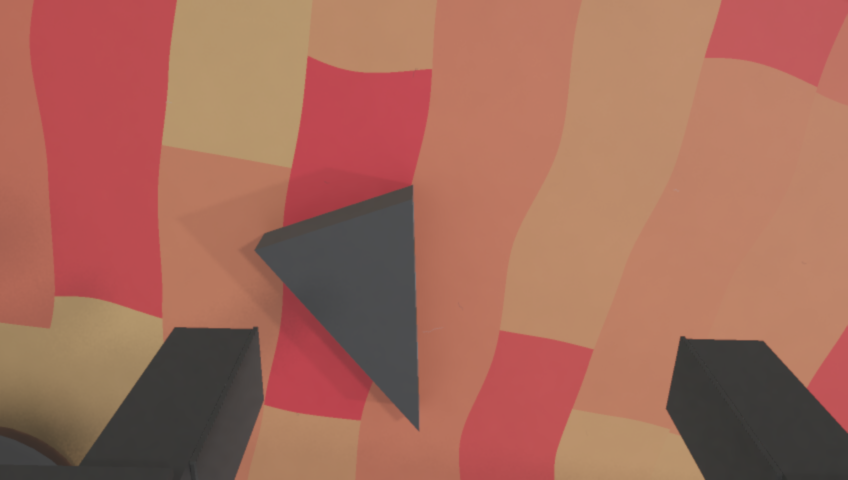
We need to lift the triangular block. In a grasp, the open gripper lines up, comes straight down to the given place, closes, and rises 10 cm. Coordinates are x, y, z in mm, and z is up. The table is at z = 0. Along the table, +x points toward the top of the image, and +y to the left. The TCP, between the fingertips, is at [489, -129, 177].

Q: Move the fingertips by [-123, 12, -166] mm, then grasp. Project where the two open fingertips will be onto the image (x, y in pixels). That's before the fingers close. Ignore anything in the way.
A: [337, 389] and [493, 392]

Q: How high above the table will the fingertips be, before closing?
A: 11 mm

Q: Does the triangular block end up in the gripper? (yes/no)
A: yes

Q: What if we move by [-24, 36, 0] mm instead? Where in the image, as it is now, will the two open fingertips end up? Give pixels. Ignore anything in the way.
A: [88, 467] and [471, 474]

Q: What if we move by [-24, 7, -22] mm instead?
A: [262, 402] and [593, 409]

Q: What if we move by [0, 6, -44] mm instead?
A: [279, 264] and [587, 272]

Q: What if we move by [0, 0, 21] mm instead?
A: [230, 440] and [720, 450]

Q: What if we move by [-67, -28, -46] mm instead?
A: [417, 472] and [680, 478]

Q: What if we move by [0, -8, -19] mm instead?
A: [321, 311] and [680, 320]
